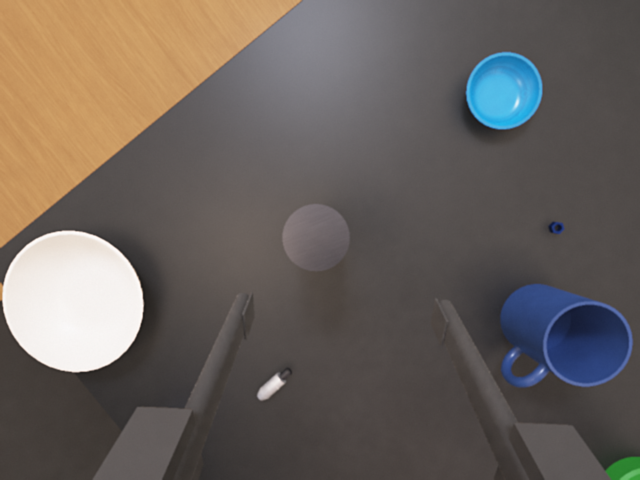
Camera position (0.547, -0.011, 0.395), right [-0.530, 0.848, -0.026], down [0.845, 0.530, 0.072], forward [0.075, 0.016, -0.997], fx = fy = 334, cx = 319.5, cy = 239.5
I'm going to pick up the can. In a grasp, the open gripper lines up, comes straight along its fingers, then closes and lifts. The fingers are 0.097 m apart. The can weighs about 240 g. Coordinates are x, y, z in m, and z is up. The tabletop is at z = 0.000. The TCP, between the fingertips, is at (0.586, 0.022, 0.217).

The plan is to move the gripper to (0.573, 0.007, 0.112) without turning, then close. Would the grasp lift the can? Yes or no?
Yes

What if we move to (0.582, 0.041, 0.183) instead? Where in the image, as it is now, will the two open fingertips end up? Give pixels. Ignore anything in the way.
(293, 301) and (444, 306)

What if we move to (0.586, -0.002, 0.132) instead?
(252, 261) and (374, 264)

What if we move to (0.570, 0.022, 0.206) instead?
(272, 277) and (441, 282)

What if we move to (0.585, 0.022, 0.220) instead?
(252, 305) and (434, 312)
